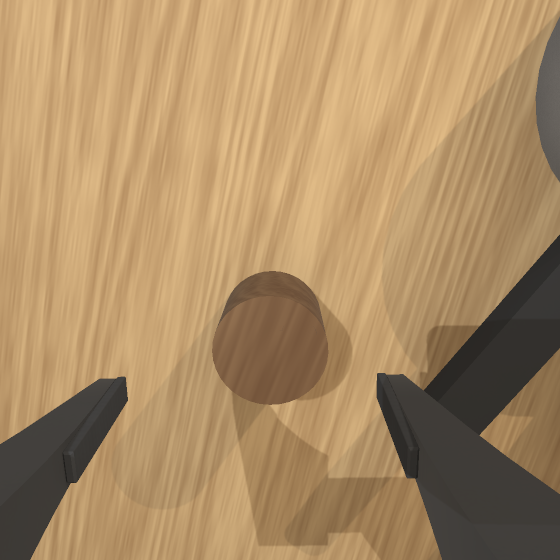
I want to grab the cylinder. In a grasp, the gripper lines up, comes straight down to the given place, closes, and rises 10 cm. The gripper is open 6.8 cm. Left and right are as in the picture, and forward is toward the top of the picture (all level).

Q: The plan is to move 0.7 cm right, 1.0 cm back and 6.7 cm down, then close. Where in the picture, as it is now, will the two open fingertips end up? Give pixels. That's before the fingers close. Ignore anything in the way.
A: [194, 337] and [362, 334]

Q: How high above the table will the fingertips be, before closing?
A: 2.1 cm

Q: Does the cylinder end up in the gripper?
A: Yes
